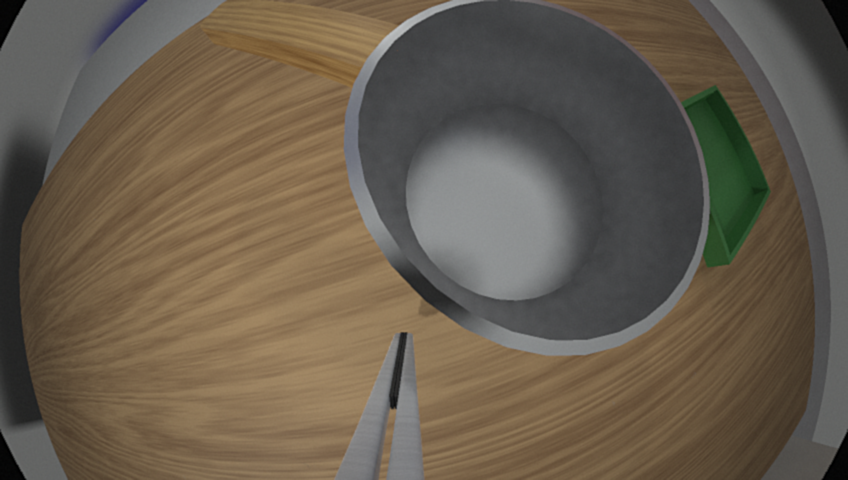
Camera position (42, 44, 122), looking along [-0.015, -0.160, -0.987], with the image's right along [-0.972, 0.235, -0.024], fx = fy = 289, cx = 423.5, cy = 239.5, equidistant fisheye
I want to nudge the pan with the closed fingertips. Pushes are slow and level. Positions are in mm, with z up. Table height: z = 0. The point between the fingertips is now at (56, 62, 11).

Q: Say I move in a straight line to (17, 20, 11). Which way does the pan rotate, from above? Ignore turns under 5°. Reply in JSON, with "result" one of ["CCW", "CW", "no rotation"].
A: {"result": "no rotation"}
